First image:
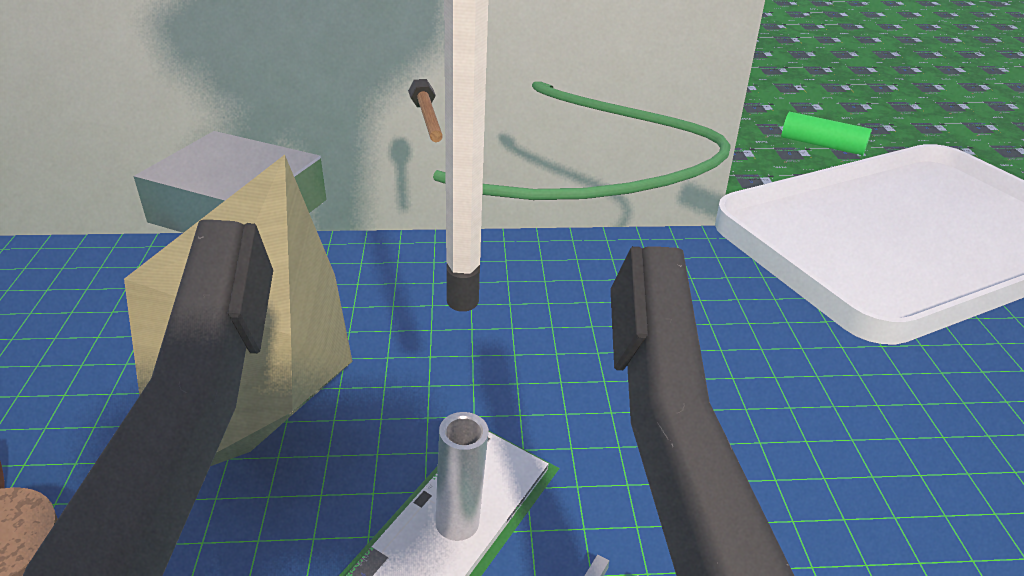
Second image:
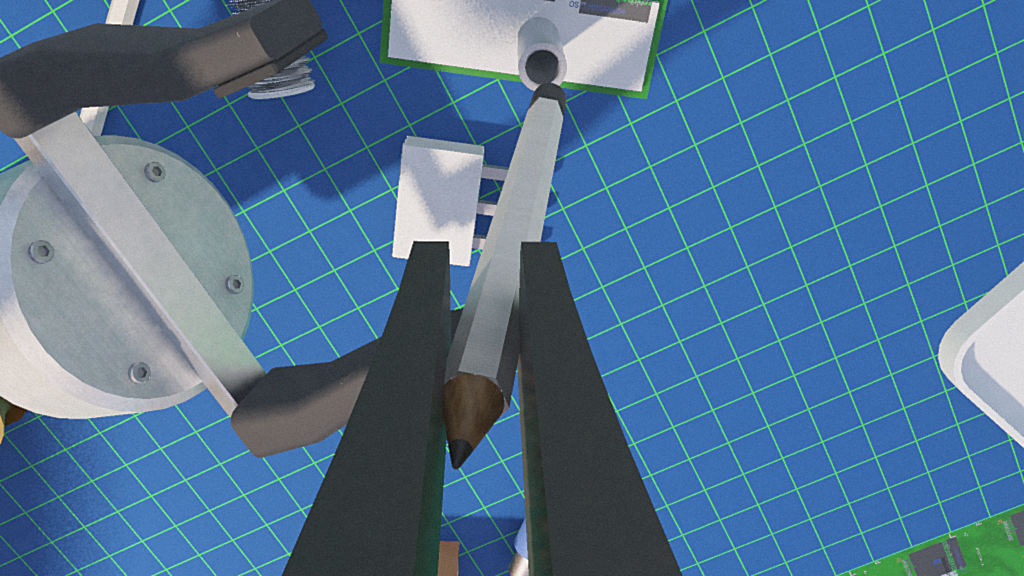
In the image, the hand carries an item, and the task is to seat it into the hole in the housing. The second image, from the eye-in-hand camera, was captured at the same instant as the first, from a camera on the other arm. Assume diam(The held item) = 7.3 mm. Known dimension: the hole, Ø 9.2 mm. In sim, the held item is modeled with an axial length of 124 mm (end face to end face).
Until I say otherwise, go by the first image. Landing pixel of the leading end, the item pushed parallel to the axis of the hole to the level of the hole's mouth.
(455, 426)

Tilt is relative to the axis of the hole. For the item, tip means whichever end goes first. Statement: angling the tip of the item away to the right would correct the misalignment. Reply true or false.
false

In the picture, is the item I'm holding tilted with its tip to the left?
No

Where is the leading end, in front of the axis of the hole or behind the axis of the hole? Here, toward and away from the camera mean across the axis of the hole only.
Behind

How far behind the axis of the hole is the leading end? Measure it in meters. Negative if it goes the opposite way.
0.001

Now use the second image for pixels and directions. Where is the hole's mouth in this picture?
(542, 67)

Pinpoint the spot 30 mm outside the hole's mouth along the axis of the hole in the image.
(546, 96)

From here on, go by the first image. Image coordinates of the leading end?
(462, 303)

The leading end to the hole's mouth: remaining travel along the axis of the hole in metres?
0.042 m

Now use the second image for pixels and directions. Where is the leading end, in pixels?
(549, 98)

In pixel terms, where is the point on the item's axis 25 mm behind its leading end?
(540, 132)

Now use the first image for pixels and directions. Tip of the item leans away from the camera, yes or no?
Yes

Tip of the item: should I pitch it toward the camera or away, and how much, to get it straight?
Toward, 5.7°

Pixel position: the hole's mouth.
(463, 430)

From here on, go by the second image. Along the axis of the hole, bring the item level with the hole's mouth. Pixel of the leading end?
(543, 57)

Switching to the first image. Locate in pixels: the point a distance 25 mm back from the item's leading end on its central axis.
(463, 217)

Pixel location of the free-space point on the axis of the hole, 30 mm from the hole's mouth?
(470, 345)

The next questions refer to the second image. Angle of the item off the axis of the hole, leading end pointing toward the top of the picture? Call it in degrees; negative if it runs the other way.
0.5
